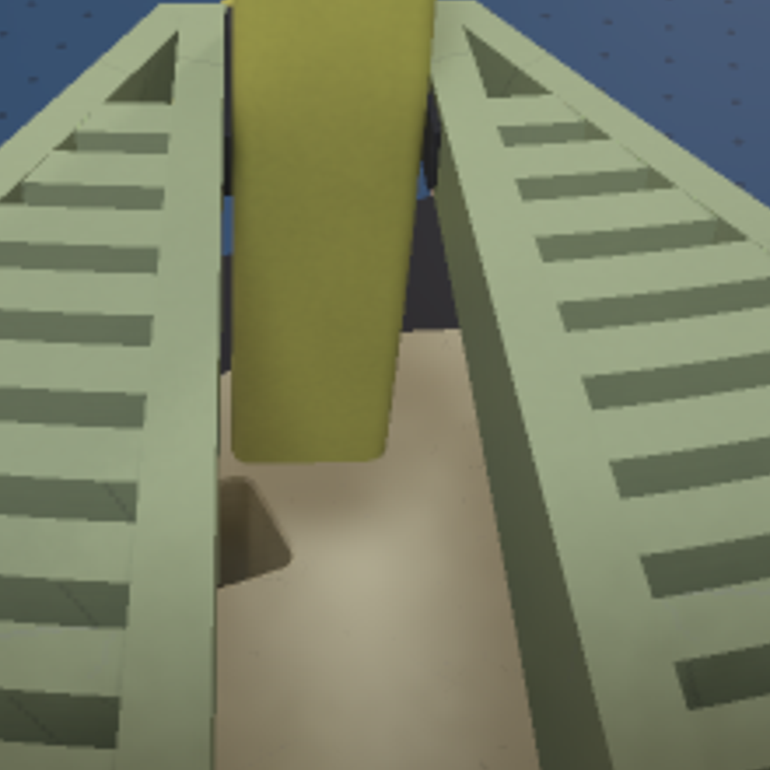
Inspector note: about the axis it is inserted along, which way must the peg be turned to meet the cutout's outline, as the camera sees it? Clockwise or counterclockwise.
counterclockwise

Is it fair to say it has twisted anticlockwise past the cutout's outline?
No

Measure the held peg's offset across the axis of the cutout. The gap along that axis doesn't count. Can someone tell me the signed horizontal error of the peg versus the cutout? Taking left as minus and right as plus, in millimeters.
+9.1 mm

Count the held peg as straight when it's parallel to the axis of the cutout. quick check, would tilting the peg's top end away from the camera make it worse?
no

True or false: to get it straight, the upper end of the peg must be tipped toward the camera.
False

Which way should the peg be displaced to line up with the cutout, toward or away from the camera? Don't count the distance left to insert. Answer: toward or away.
away

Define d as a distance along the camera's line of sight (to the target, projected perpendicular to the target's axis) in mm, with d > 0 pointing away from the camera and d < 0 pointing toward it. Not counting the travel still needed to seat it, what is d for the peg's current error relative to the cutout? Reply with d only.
-7.8
